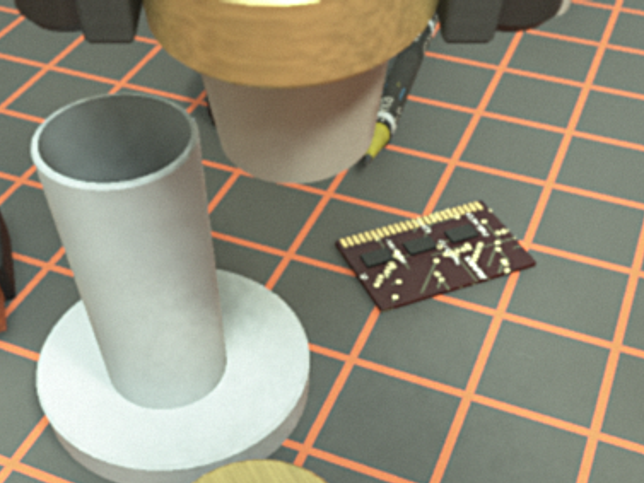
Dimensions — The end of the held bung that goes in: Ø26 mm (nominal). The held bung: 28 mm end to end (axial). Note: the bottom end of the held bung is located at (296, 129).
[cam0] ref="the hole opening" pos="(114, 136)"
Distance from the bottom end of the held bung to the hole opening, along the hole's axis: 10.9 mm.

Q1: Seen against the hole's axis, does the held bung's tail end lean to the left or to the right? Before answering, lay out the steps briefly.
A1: Lower end at (296, 129)
10 mm back along its center line: (293, 60)
If it were straight, that would be at (296, 56)
The difference has a component of 4.2 px to the left
At about 7.32 px/mm, that's 4.2 / 7.32 = 0.6 mm
Its tail end leans asin(0.6 / 10) = 3° that way, so its lower end points to the right
Final answer: Left
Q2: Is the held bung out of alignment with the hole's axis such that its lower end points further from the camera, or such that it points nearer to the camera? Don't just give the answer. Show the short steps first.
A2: If it were straight, the held bung would be seen about 60° from end-on
It's seen about 54° from end-on
Its tail end leans 60 - 54 = 6° nearer to the camera, so its lower end points further from the camera
Final answer: Further
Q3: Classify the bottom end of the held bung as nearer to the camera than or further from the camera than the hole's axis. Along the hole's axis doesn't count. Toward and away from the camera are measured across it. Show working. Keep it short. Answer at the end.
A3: Lower end at (296, 129), hole at (114, 136)
Gap along the axis ≈ 10.9 mm
Pushed straight in, it lands at (296, 196)
Its miss has a component of 75.8 px nearer to the camera
Scale that way ≈ 3.52 px/mm
Offset = 75.8 / 3.52 = 21.5 mm
Final answer: Nearer
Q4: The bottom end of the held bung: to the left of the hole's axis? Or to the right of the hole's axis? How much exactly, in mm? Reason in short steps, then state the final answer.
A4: Lower end at (296, 129), hole at (114, 136)
Gap along the axis ≈ 10.9 mm
Pushed straight in, it lands at (296, 196)
Its miss has a component of 173.0 px to the right
Scale that way ≈ 5.92 px/mm
Offset = 173.0 / 5.92 = 29.2 mm
Final answer: Right, 29.2 mm
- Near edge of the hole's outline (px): (115, 182)
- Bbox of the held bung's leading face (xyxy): [220, 79, 374, 183]
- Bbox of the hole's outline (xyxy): [37, 95, 190, 183]
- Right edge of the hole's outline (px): (191, 129)
